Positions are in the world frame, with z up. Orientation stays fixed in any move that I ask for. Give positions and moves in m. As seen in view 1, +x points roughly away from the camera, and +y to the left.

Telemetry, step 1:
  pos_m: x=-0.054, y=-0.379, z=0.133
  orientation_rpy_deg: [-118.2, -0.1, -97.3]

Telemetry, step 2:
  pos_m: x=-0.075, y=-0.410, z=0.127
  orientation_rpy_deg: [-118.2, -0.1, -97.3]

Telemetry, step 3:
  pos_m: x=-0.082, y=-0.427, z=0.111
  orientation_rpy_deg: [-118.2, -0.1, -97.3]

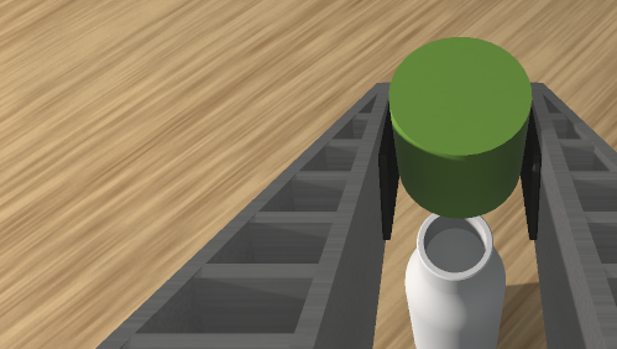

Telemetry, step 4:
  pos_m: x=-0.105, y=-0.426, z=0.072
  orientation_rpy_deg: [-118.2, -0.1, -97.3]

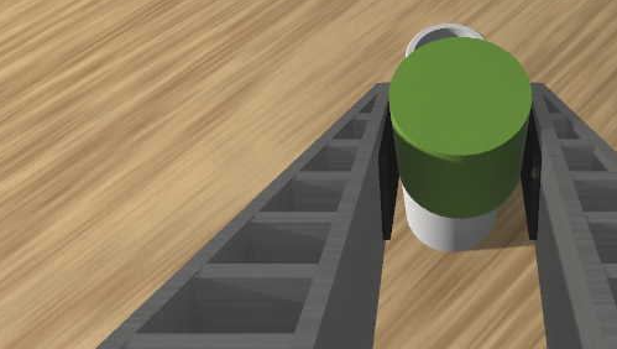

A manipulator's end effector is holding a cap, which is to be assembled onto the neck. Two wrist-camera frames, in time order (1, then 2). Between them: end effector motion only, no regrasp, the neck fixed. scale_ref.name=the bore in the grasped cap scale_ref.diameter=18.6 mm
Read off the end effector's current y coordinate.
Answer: -0.426 m
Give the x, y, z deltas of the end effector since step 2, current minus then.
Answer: x=-0.030, y=-0.016, z=-0.055
